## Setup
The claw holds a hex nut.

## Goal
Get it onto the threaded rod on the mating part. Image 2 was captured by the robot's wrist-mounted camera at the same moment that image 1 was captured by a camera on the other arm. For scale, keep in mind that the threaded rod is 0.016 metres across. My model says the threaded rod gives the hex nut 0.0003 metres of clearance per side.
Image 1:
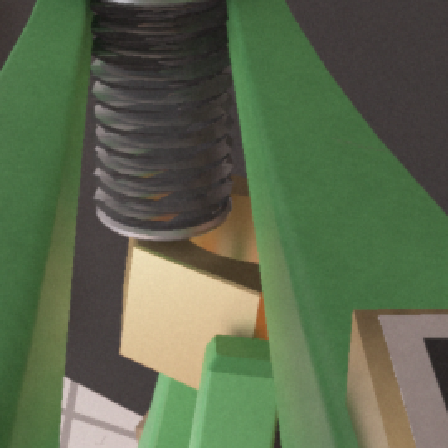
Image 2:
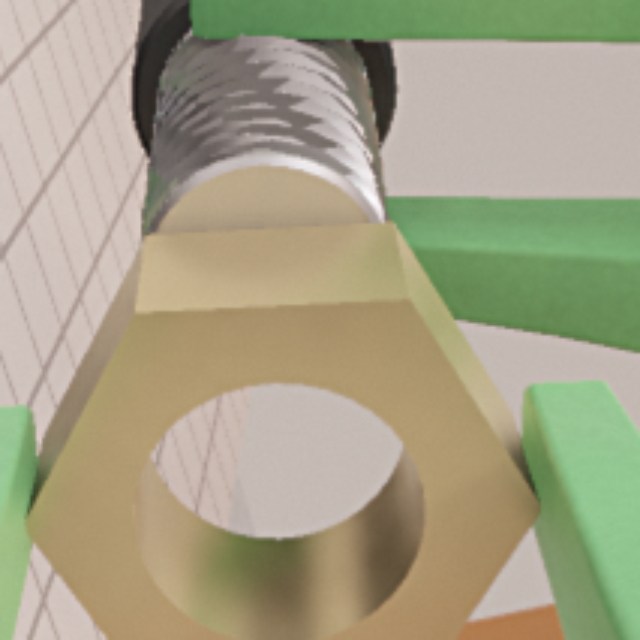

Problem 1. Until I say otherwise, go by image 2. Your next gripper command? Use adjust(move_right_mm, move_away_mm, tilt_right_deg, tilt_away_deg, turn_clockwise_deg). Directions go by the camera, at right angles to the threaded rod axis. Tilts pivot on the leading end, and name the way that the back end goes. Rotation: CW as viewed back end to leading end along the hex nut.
adjust(-0.5, -9.4, 0, 8, 0)
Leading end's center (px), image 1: [246, 226]
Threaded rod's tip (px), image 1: [163, 210]
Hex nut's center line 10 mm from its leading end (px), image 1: [234, 303]
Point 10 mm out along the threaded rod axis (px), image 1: [165, 288]
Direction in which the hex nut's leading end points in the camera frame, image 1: [0.10, -0.95, -0.30]
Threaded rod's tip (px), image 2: [264, 274]
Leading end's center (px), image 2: [275, 421]
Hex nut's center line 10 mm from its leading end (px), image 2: [277, 491]
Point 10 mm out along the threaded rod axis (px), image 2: [265, 356]
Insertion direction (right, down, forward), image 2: [0.08, -0.58, 0.81]
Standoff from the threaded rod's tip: 2.0 mm
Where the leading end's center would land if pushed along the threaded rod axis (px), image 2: [274, 405]
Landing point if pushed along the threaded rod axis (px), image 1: [246, 210]
